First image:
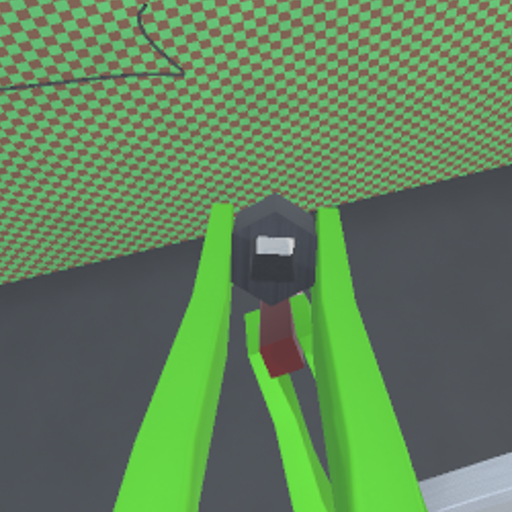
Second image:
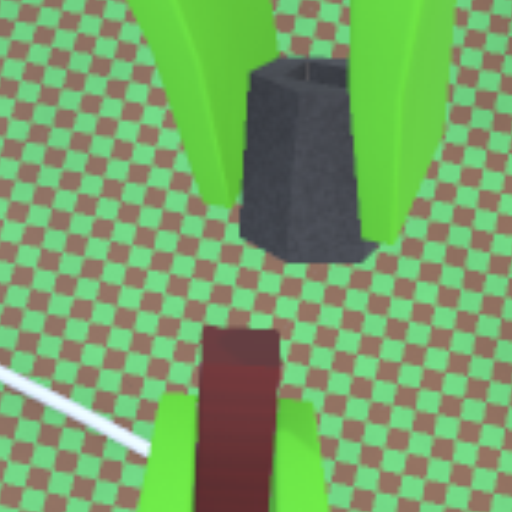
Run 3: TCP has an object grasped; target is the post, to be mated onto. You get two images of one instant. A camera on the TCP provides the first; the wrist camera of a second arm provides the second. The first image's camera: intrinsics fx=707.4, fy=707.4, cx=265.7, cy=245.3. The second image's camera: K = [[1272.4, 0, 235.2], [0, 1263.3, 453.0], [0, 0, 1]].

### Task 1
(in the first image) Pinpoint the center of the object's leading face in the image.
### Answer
(273, 234)

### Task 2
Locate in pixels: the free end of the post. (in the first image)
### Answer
(281, 357)

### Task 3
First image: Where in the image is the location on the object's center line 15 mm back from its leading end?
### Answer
(273, 250)

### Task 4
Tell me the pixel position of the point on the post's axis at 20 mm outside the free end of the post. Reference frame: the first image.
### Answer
(283, 395)

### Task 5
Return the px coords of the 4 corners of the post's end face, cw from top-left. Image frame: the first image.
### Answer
(257, 348), (292, 336), (305, 367), (271, 379)

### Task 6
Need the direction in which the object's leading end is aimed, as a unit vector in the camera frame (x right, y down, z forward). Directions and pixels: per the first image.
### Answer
[0.02, -0.25, 0.97]

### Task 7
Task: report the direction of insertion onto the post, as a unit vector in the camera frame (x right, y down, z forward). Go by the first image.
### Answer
[0.00, -0.29, 0.96]

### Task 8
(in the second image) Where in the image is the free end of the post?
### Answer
(240, 346)

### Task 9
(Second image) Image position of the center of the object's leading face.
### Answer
(313, 239)

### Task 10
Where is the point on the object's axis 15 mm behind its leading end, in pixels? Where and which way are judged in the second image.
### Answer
(323, 134)

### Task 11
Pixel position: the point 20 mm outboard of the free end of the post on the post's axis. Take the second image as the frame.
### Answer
(251, 187)

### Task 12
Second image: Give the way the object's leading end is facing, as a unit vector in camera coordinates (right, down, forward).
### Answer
[-0.06, 0.86, 0.51]

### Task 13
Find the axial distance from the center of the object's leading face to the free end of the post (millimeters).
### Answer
0.5

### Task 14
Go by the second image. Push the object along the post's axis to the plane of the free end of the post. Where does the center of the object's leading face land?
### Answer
(312, 242)

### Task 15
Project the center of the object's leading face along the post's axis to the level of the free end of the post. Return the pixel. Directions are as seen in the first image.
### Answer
(273, 234)

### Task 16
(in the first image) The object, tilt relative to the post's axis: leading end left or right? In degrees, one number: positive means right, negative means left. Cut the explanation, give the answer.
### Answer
0.6

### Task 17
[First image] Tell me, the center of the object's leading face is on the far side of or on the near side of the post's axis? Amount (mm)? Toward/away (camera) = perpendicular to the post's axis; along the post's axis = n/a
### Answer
33.4 mm to the near side

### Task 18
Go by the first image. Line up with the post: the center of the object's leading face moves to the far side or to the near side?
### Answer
far side

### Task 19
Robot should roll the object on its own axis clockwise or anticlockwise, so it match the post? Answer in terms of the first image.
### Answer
anticlockwise

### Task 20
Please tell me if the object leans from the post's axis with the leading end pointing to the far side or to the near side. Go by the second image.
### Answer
near side

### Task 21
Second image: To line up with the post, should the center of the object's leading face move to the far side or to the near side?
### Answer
near side

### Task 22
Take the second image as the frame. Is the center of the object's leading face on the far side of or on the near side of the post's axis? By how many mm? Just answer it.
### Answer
32.4 mm to the far side
